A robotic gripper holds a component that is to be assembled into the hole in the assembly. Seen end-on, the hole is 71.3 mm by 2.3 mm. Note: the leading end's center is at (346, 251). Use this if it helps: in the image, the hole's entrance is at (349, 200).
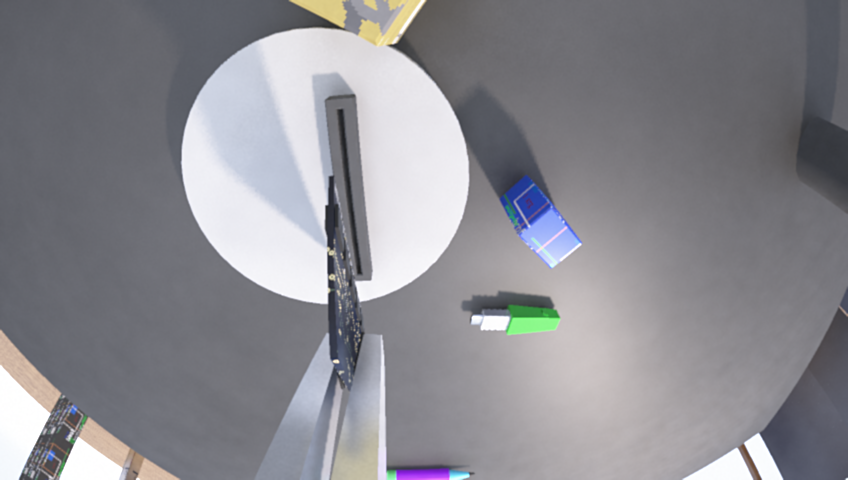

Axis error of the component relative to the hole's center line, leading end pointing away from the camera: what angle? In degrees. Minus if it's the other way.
-16
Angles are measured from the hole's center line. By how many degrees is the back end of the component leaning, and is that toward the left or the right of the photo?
13°, toward the right.
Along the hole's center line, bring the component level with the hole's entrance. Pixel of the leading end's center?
(353, 224)
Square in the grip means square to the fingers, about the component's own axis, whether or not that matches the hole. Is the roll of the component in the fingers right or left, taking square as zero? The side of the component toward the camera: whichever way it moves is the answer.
Right
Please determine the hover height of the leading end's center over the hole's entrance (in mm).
19.7 mm
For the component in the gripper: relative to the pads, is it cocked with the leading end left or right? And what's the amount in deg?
Left, 10°
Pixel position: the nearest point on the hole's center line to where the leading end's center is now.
(341, 225)
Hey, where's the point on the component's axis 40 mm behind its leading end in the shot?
(353, 359)
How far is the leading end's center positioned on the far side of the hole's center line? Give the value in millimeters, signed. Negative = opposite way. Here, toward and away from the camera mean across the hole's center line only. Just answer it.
9.6
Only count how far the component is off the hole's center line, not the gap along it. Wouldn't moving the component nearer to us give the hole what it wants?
Yes
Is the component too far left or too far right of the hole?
right
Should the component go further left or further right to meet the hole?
left
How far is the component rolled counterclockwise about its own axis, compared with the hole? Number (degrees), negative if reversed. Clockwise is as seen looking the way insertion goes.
-1
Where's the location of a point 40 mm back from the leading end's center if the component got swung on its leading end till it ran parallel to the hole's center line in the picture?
(328, 335)
